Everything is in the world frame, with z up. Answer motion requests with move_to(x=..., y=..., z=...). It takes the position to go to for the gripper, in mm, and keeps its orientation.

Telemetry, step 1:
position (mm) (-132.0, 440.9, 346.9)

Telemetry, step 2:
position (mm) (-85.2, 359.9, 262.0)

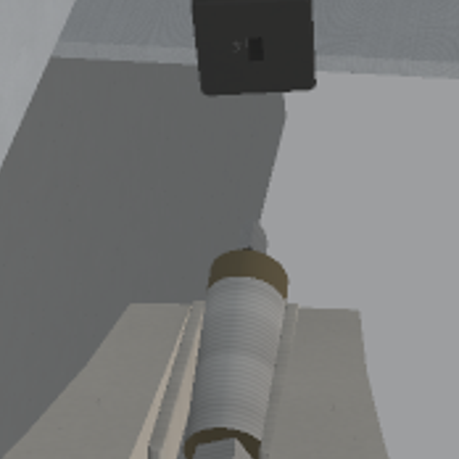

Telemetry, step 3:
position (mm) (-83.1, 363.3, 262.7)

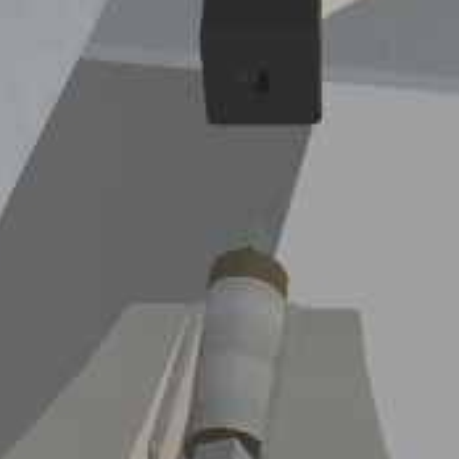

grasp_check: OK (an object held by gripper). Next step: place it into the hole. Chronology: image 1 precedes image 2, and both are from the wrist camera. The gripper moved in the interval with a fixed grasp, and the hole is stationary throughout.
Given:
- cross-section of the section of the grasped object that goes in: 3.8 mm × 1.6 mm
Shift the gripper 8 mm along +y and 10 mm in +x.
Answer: move_to(x=-73.1, y=371.3, z=262.7)
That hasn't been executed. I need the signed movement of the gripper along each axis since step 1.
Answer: (48.9, -77.6, -84.2)
